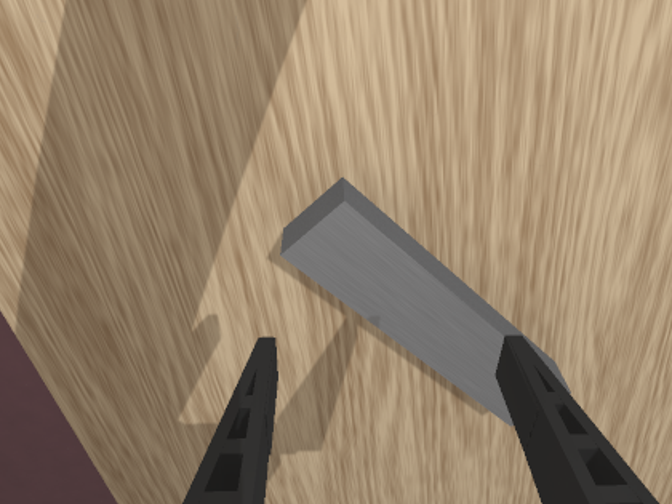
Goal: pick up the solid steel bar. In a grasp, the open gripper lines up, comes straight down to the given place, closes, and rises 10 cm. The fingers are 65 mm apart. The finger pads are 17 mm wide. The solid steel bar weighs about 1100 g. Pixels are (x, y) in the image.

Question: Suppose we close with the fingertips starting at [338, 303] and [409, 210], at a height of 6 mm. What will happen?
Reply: It swings in the fingers, since they grip too far from its center of mass.
